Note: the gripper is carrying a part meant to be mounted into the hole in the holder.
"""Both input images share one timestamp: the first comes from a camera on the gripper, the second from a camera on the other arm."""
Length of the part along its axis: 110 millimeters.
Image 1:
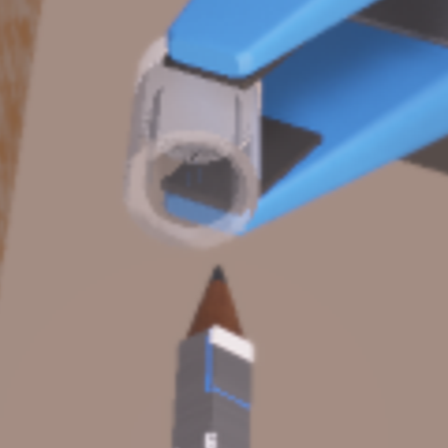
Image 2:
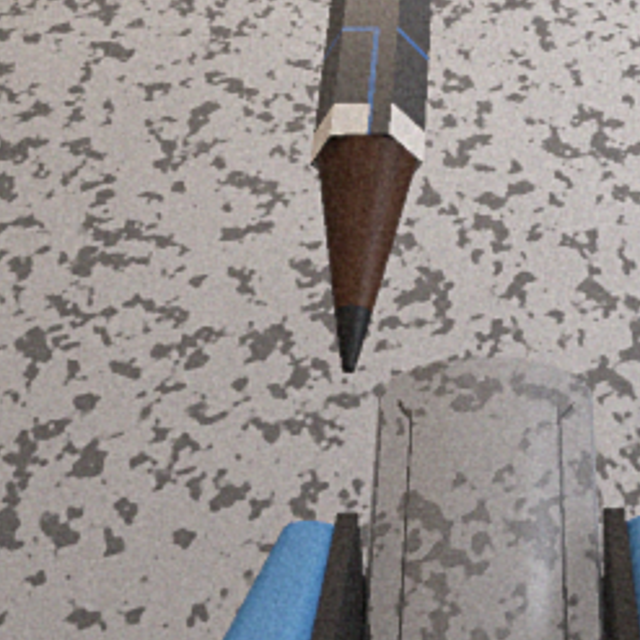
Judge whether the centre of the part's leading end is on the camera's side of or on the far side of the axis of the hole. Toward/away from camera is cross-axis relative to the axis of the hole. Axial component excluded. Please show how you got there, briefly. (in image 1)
Image 1: leading end at (218, 268), hole at (191, 191)
Image 2: leading end at (348, 370), hole at (486, 402)
Let g be the gap along the axis, d the offset away from image 1's camera, and s the offset to the right in image 1
s ≈ 4.2 mm
In image 1 it looks 10.4 mm out along the axis: 0.51 g + 0.86 d - 0.01 s = 10.4
In image 2 it looks 2.6 mm out along the axis: 0.92 g - 0.02 d + 0.39 s = 2.6
Solving: g = 1.3 mm, d = 11.4 mm
Answer: Far side
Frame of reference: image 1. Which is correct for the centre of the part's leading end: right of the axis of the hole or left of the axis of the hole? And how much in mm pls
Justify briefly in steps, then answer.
Leading end at (218, 268), hole at (191, 191)
Gap along the axis ≈ 1.3 mm
Pushed straight in, it lands at (218, 263)
Its miss has a component of 30.8 px right
Scale that way ≈ 7.32 px/mm
Offset = 30.8 / 7.32 = 4.2 mm
Answer: Right, 4.2 mm
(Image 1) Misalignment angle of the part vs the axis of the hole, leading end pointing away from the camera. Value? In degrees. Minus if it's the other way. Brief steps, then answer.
If it were straight, the part would be seen about 33° from end-on
It's seen about 33° from end-on
Its rear end leans 33 - 33 = 0°
Answer: 0
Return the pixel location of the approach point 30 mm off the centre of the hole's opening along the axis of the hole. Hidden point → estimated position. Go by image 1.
(183, 318)
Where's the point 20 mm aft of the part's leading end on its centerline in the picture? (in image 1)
(214, 354)
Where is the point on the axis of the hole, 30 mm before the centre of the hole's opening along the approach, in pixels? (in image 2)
(489, 127)
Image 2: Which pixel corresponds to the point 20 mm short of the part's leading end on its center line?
(365, 175)
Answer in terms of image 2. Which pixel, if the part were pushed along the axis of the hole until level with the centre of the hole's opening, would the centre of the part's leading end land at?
(346, 385)
